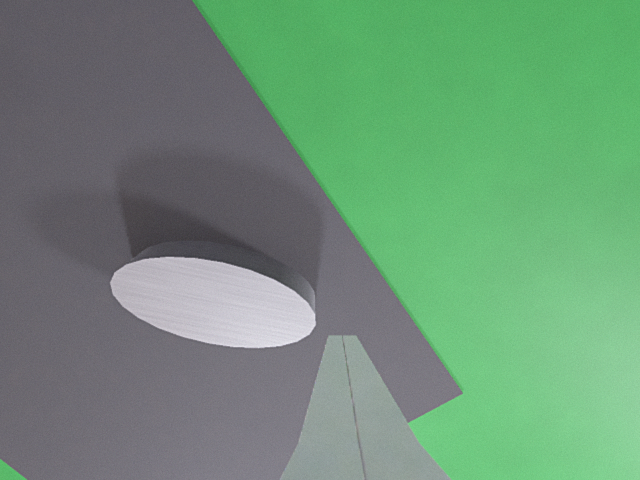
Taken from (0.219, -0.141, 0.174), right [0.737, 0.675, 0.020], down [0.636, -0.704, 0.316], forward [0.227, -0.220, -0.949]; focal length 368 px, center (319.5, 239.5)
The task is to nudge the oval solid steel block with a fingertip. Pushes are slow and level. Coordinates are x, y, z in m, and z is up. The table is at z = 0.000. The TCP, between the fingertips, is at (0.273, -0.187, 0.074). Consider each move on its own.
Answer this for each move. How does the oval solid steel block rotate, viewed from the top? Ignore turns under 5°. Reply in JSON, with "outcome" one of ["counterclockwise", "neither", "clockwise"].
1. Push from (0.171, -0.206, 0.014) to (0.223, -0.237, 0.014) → {"outcome": "counterclockwise"}
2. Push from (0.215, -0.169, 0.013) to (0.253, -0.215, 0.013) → {"outcome": "clockwise"}
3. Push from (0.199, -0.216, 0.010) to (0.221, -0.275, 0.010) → {"outcome": "counterclockwise"}
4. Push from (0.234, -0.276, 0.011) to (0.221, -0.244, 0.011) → {"outcome": "clockwise"}
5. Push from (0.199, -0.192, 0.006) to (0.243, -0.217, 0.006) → {"outcome": "clockwise"}
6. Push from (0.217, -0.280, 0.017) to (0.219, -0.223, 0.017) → {"outcome": "clockwise"}
